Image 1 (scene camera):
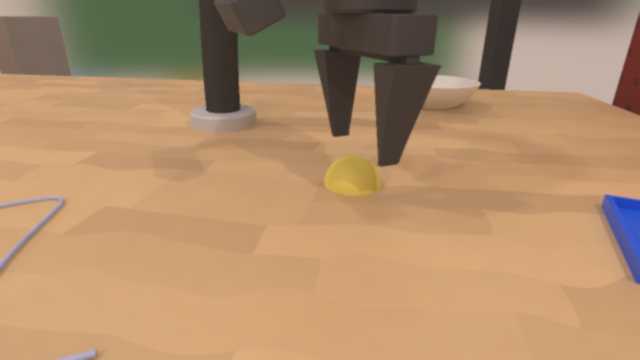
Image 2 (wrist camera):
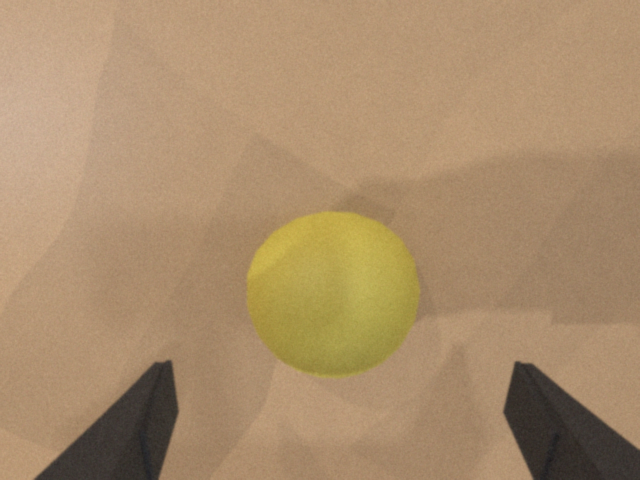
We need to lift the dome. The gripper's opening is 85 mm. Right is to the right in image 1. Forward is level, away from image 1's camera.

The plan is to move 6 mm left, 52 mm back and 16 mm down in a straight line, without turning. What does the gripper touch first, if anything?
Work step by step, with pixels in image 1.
Path of the gripper's tip: (361, 149) to (359, 188)
Height above the table: 32 mm to 16 mm
After 37 mm, a finger hits the dome at (345, 157).
Answer: The dome
